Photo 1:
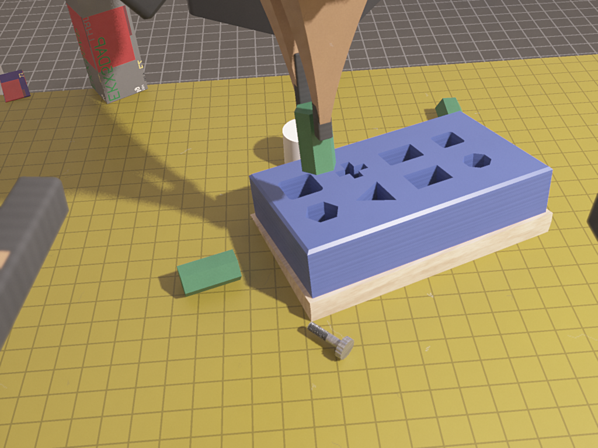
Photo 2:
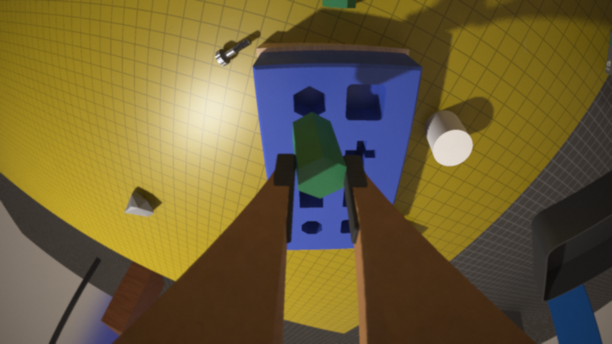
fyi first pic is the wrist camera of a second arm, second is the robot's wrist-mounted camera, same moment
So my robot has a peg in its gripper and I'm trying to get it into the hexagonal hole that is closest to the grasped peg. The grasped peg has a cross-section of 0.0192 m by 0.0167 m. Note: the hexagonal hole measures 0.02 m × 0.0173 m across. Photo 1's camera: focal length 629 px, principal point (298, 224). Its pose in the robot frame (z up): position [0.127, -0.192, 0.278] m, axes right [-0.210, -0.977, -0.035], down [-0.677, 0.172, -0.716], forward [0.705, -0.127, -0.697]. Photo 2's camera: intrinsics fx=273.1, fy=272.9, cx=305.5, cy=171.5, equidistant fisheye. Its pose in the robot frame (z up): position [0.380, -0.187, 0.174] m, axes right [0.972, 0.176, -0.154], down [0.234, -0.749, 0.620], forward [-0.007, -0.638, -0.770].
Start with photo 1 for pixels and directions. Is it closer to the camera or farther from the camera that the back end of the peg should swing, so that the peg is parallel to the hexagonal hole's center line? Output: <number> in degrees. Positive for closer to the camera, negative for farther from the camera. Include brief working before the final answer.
If it were straight, the peg would be seen about 59° from end-on
It's seen about 64° from end-on
Its back end leans 64 - 59 = 5° farther from the camera, so its leading end points closer to the camera
So: 5
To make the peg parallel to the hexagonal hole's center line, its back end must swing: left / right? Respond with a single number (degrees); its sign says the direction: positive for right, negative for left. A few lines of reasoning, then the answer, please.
Leading end at (319, 166)
30 mm back along its center line: (312, 112)
If it were straight, that would be at (314, 115)
The difference has a component of 1.5 px left
At about 2.01 px/mm, that's 1.5 / 2.01 = 0.7 mm
Its back end leans asin(0.7 / 30) = 1° that way, so its leading end points right
So: 1
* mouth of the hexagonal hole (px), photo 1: (322, 211)
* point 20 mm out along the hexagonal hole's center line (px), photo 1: (319, 181)
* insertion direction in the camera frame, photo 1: [0.10, 0.80, 0.59]
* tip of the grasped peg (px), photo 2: (311, 131)
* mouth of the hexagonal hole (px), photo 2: (309, 103)
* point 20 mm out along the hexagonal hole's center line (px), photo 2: (310, 120)
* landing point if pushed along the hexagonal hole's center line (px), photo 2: (310, 104)
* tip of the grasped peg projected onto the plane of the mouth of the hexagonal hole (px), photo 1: (323, 211)
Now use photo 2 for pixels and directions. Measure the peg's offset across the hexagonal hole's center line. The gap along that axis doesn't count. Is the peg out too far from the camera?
Yes
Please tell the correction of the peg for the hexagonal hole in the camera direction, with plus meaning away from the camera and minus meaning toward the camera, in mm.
-0.9 mm
